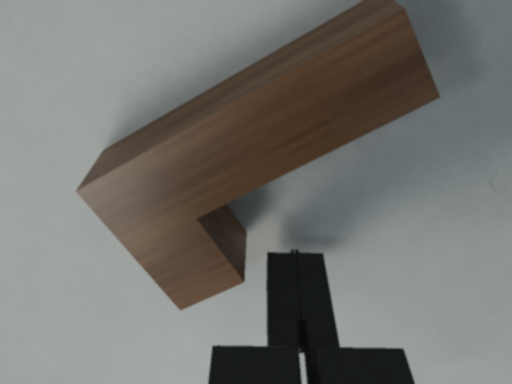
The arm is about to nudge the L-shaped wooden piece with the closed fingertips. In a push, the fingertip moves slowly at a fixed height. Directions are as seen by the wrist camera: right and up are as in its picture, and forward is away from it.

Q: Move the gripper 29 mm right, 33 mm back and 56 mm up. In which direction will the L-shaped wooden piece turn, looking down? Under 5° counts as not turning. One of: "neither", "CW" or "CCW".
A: CCW

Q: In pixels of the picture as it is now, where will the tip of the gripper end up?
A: [447, 16]

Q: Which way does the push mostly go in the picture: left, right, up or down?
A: up

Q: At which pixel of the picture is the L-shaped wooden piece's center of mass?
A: [235, 154]

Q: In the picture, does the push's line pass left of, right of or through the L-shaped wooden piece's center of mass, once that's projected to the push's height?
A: Right of it

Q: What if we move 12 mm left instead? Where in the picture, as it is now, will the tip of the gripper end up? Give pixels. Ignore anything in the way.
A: [249, 264]

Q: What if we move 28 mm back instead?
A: [304, 284]
